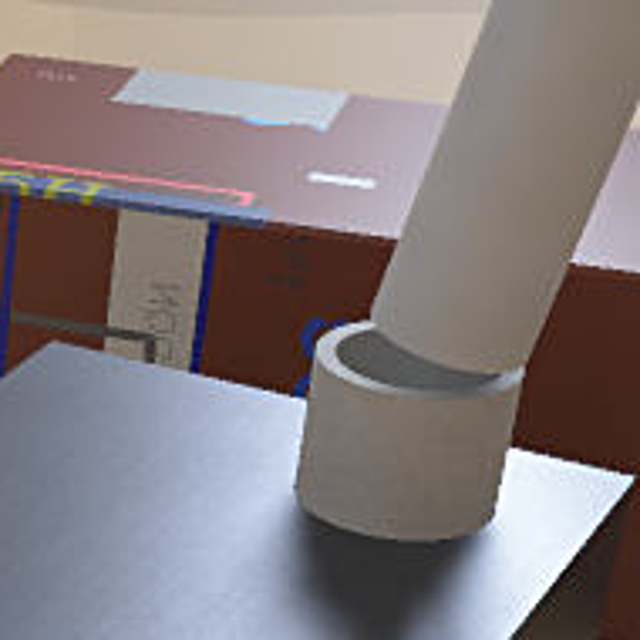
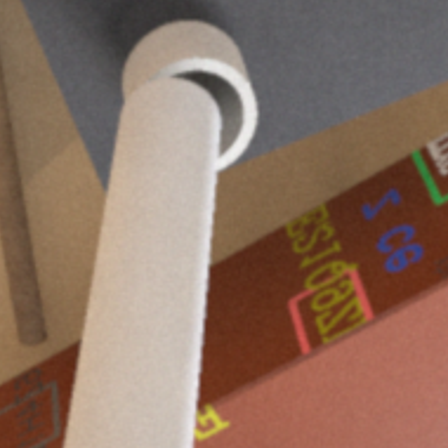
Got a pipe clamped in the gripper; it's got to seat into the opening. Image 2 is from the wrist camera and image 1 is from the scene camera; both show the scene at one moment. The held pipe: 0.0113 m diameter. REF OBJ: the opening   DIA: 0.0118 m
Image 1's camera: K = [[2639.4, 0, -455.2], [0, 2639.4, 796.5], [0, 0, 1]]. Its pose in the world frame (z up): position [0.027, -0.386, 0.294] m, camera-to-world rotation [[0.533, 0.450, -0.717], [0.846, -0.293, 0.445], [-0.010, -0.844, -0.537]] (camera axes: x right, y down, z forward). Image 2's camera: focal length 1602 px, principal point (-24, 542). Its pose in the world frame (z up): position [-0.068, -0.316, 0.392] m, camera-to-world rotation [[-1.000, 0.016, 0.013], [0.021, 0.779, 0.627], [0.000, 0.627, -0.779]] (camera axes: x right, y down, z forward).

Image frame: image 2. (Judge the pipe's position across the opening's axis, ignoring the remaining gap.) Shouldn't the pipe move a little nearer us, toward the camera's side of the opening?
No
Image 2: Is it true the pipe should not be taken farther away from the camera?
No
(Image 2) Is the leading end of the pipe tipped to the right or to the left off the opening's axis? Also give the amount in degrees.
10.3 degrees right
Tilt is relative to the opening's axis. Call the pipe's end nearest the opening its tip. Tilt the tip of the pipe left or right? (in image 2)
Left
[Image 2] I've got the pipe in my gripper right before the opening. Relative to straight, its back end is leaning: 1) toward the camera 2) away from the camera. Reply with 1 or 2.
2
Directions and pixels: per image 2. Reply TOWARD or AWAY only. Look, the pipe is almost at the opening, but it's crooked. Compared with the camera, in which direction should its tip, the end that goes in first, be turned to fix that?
AWAY
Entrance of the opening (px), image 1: (419, 358)
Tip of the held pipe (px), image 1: (449, 334)
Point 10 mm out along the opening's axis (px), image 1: (442, 225)
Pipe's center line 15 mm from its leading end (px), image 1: (530, 136)
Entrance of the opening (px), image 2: (192, 119)
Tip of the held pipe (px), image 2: (170, 123)
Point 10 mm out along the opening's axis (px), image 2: (202, 157)
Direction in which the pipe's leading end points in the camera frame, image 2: [0.15, -0.70, 0.69]
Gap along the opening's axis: 3 mm
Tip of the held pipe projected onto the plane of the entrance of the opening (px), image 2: (167, 111)
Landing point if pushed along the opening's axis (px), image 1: (441, 375)
